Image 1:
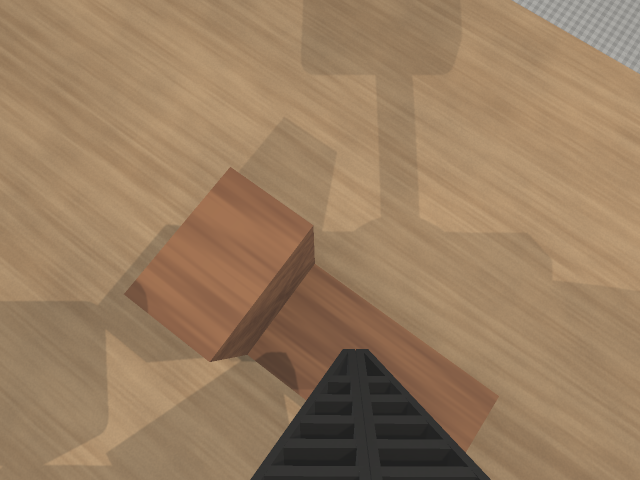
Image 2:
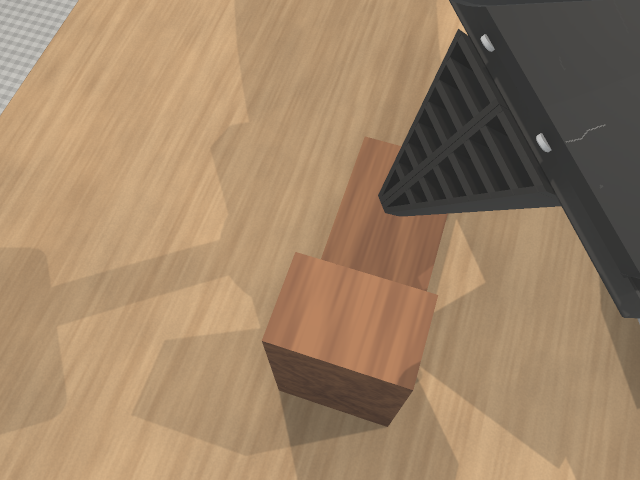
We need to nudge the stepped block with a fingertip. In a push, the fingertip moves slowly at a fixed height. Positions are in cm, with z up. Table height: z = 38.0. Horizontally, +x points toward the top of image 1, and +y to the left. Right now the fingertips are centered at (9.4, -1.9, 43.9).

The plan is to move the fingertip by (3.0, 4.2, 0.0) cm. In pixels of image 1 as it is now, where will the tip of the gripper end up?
(208, 252)

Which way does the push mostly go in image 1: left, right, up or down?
left

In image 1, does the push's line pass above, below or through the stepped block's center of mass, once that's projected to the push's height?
Through it

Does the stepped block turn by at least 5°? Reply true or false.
false

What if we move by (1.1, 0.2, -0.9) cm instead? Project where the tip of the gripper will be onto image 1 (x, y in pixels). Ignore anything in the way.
(345, 318)

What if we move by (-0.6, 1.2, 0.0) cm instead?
(311, 383)

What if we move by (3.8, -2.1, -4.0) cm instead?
(399, 253)

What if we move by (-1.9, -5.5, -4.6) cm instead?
(493, 407)
